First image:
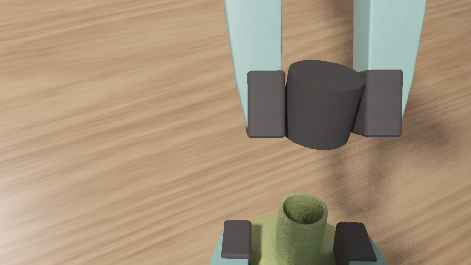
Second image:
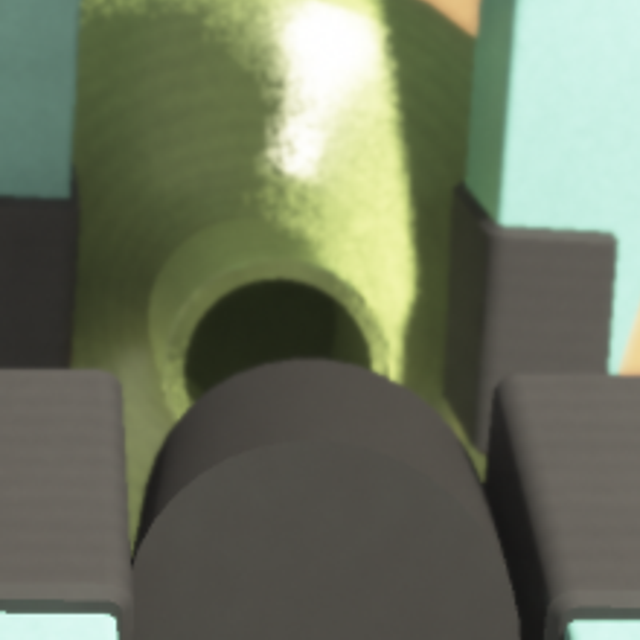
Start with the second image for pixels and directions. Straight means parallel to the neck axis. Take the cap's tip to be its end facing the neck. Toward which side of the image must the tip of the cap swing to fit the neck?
Left
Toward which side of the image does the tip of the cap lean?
Right
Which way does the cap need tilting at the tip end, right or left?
Left
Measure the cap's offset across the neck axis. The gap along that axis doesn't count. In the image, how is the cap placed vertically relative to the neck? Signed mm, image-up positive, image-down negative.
-3.5 mm
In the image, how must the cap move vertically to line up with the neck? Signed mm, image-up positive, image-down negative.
+3.5 mm
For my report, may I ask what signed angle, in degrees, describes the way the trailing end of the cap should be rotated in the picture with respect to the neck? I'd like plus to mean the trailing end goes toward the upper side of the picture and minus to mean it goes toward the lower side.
+3°
